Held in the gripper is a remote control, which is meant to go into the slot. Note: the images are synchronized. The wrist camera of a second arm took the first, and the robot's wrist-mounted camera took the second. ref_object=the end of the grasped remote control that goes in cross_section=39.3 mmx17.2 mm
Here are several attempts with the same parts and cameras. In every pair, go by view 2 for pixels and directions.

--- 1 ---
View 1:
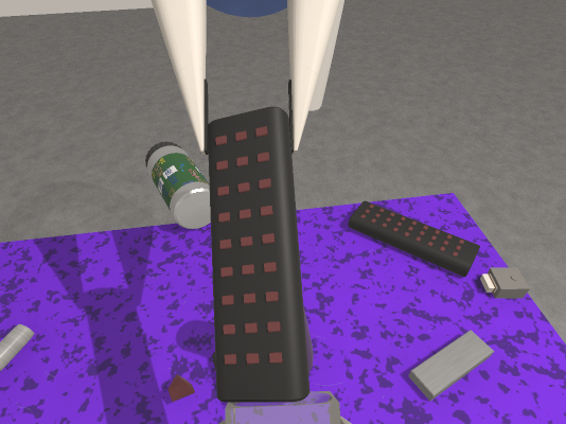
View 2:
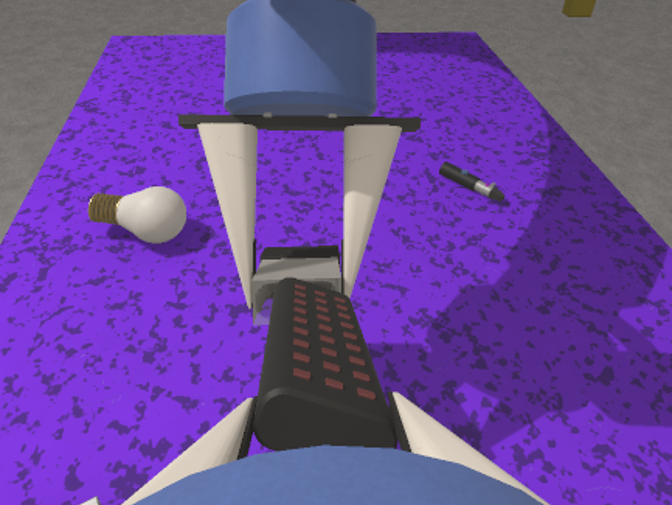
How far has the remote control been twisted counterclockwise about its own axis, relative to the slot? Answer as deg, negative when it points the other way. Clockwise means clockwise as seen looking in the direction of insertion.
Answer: -20
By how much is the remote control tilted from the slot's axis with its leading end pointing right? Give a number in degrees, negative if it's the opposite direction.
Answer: -2
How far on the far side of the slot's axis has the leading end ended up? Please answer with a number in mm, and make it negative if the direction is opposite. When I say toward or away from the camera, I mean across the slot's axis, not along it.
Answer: -0.8
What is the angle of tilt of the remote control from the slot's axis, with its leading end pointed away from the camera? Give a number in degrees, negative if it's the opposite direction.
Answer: 0

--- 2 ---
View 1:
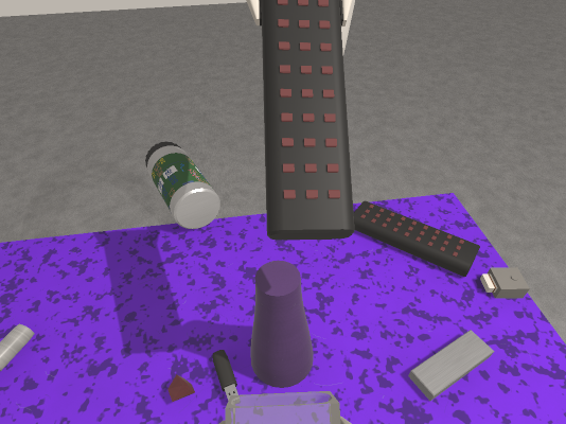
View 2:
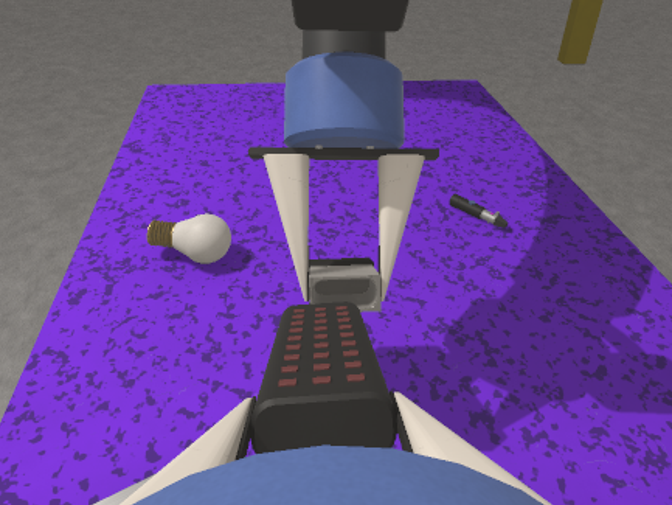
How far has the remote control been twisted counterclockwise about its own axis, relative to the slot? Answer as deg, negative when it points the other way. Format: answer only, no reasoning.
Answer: 2
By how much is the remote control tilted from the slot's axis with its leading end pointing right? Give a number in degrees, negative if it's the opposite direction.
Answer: 0
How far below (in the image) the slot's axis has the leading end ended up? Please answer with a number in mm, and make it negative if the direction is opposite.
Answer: 0.2
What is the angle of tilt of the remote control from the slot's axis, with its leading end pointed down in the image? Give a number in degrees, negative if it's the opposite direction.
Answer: 0

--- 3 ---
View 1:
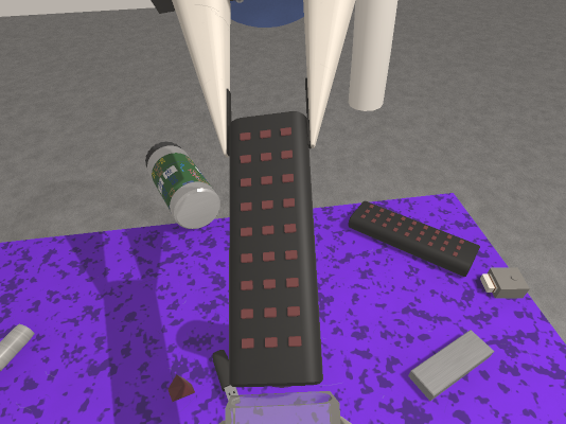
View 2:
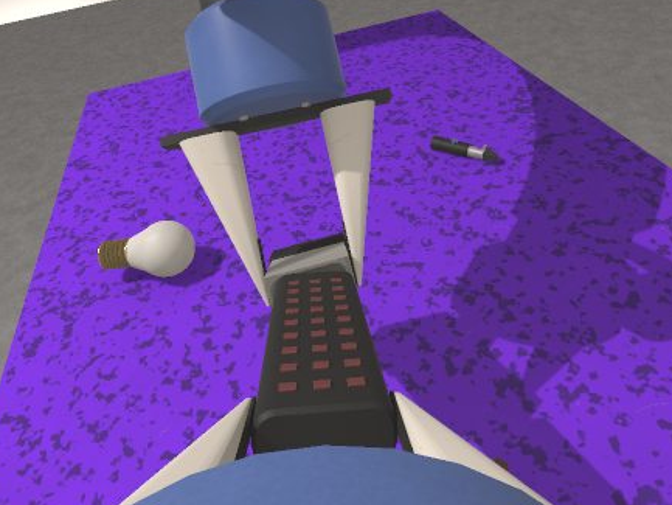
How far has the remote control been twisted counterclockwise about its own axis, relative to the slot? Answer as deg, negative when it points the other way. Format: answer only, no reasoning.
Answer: -11
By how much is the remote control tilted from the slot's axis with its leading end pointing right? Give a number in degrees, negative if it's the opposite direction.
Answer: -1
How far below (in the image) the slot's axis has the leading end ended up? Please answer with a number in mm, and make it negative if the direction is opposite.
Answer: -1.2
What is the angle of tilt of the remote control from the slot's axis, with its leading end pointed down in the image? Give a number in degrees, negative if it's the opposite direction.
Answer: -5
